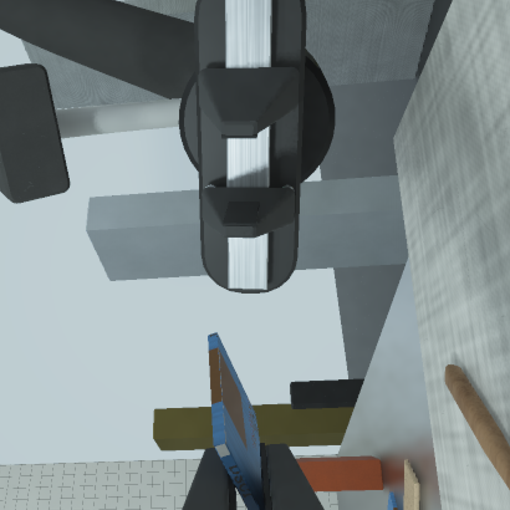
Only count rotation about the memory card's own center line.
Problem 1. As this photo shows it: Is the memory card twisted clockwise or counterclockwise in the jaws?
counterclockwise
